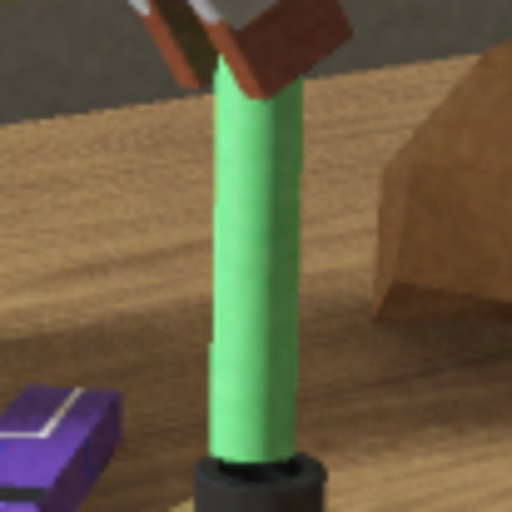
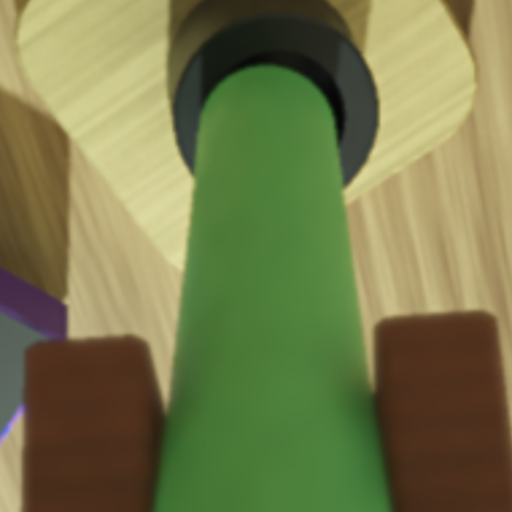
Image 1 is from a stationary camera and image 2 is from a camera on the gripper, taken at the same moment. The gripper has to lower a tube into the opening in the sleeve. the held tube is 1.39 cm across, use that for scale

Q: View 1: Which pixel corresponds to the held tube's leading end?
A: [252, 452]
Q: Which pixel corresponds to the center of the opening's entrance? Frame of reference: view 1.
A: [260, 467]
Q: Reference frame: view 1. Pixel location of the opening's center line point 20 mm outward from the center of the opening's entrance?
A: [262, 350]
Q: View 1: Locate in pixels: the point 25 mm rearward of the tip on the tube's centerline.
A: [256, 301]
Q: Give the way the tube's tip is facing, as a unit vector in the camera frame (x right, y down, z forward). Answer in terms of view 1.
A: [-0.01, 0.99, 0.15]
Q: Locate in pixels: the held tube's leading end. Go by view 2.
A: [267, 134]
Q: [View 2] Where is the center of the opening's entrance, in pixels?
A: [277, 119]
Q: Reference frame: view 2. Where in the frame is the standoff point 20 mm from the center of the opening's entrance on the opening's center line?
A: [301, 192]
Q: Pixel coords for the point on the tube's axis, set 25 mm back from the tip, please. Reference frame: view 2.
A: [268, 218]
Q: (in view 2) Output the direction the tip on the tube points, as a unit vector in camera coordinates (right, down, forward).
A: [-0.05, -0.52, 0.85]
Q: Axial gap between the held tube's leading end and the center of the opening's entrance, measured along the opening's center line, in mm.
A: 2.2 mm
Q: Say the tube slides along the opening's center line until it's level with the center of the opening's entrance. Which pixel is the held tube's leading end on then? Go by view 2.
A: [264, 127]
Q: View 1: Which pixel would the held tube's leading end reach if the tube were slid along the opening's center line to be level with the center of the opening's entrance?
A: [252, 465]
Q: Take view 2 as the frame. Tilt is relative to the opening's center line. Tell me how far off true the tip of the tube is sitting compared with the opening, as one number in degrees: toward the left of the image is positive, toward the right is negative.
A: -5°
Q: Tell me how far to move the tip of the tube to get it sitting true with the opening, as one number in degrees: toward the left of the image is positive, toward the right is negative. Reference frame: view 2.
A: 5°
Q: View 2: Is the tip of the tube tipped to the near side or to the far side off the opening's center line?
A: far side
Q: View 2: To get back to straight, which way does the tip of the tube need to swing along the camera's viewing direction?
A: Toward the camera
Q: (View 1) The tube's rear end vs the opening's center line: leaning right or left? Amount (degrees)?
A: 0 degrees
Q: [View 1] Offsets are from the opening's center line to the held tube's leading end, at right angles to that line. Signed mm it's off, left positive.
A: 1.3 mm
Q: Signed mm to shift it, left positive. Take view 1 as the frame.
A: -1.3 mm
